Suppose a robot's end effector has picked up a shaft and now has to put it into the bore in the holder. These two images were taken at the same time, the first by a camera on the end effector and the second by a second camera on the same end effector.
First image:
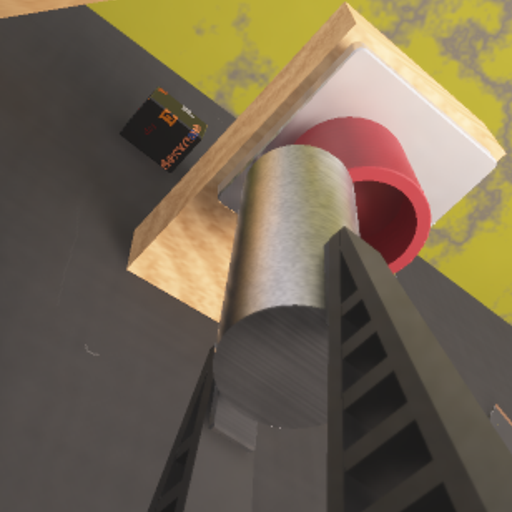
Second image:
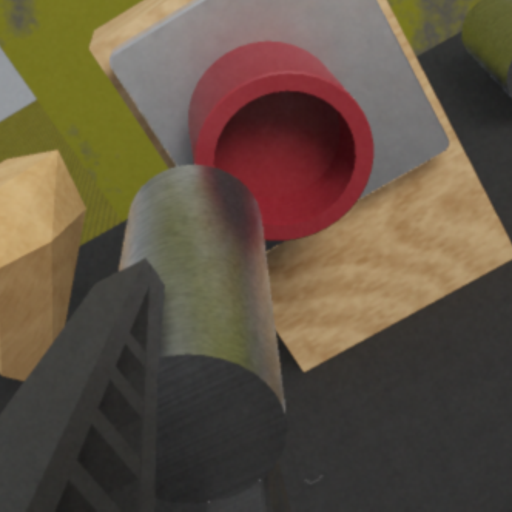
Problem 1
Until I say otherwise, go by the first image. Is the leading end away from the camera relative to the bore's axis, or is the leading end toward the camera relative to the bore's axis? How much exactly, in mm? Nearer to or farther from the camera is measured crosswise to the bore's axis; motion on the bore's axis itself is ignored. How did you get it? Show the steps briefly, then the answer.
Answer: The first image: leading end at [298, 194], bore at [361, 228]
The second image: leading end at [194, 224], bore at [285, 159]
Let g be the gap along the axis, d the offset away from the first image's camera, and s the offset to the right in the first image
s ≈ -13.7 mm
In the first image it looks -12.3 mm out along the axis: 0.6 g + 0.8 d + 0.05 s = -12.3
In the second image it looks -22.4 mm across the axis (right is positive): 0.87 d + 0.5 s = -22.4
Solving: g = 4.5 mm, d = -17.9 mm
So: 17.9 mm toward
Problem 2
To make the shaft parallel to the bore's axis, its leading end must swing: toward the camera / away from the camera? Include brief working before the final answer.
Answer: If it were straight, the shaft would be seen about 33° from end-on
It's seen about 30° from end-on
Its rear end leans 33 - 30 = 3° toward the camera, so its leading end points away from the camera
So: toward
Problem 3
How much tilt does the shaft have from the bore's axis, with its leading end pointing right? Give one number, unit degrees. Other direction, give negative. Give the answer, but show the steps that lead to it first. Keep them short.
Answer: Leading end at [298, 194]
50 mm back along its center line: [294, 336]
If it were straight, that would be at [324, 343]
The difference has a component of 26.4 px left
At about 5.55 px/mm, that's 26.4 / 5.55 = 4.8 mm
Its rear end leans asin(4.8 / 50) = 6° that way, so its leading end points right
So: 6
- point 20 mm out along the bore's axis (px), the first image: [376, 277]
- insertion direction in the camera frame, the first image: [-0.11, -0.45, 0.89]
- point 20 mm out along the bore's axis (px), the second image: [302, 197]
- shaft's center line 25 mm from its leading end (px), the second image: [193, 295]
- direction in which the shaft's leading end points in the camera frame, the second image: [-0.01, -0.41, 0.91]
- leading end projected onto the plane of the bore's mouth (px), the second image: [193, 215]
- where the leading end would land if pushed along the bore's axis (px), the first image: [296, 185]
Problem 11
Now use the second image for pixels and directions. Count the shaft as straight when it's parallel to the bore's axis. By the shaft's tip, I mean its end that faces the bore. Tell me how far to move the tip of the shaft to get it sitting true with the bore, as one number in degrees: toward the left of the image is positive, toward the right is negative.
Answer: 5°
